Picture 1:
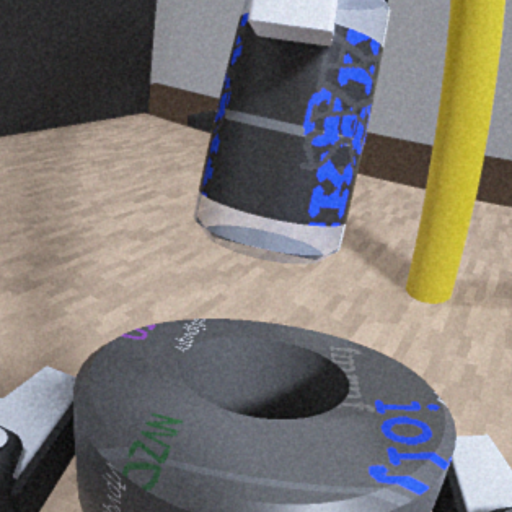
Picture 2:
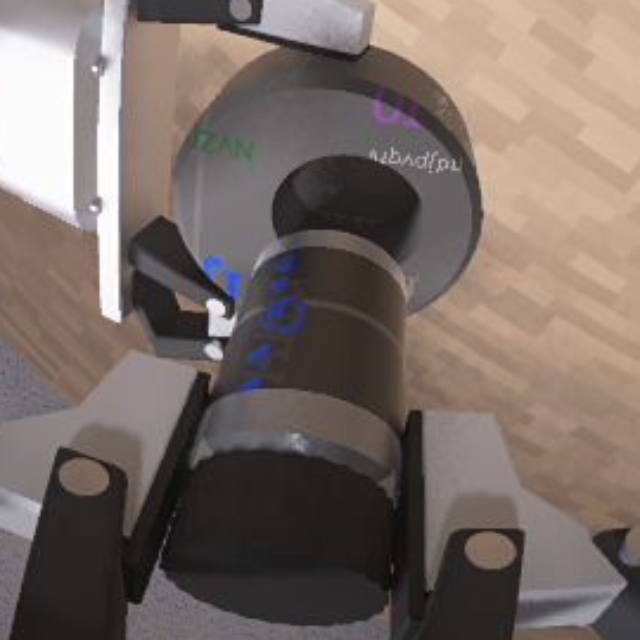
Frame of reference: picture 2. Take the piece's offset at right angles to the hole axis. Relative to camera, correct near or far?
Far

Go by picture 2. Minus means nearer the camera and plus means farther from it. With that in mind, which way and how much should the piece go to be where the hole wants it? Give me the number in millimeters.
+3.1 mm

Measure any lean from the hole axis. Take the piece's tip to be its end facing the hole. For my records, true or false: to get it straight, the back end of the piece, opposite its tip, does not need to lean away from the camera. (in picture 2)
True

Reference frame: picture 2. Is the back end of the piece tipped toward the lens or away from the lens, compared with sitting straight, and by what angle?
Away from the lens, 4°

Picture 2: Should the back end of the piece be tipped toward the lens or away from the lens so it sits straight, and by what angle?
Toward the lens, 4°

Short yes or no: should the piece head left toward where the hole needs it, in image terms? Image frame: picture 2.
No

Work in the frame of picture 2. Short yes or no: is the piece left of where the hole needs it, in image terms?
Yes
